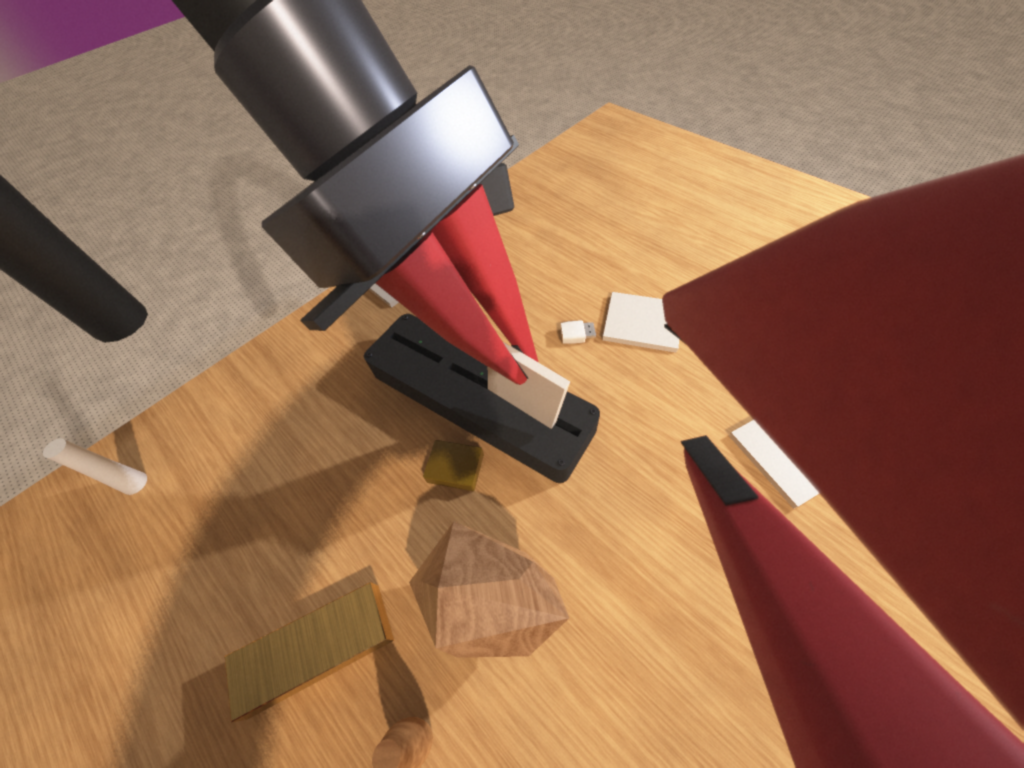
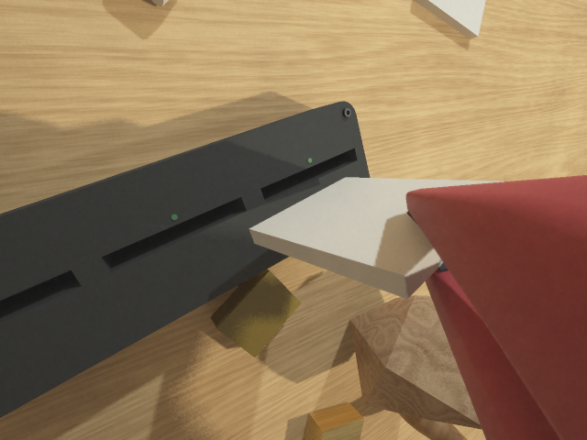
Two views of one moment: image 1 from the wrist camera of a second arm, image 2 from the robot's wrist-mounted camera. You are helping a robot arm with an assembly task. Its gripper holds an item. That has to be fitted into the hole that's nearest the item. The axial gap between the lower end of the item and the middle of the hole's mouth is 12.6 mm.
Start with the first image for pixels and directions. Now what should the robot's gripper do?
Tilt the item's tail end 6° to the left and 6° further from the camera, pivoting on its leading end. Shift the item 17 mm to the right and 2 mm nearer to the camera. Then push it straight in.
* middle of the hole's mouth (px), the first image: [547, 416]
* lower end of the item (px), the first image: [521, 405]
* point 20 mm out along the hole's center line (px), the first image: [547, 401]
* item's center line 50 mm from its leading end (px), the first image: [526, 369]
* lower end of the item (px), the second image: [304, 206]
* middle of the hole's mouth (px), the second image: [313, 173]
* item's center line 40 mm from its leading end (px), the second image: [393, 220]
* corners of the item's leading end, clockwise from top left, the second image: [248, 228], [345, 177], [347, 189], [254, 243]
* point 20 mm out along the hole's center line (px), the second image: [341, 175]
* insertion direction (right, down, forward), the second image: [-0.50, -0.17, 0.85]
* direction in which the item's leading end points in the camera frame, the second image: [-0.62, -0.13, 0.77]
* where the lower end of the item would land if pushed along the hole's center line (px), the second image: [288, 203]
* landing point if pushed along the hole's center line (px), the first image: [522, 414]

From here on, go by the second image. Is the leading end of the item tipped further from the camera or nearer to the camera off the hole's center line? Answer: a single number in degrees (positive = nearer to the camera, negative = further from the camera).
8

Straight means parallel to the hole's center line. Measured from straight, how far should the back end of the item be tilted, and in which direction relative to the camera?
8°, toward the camera

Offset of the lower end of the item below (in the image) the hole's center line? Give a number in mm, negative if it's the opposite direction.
14

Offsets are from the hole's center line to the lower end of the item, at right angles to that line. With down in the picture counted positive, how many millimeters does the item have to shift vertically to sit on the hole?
-14 mm
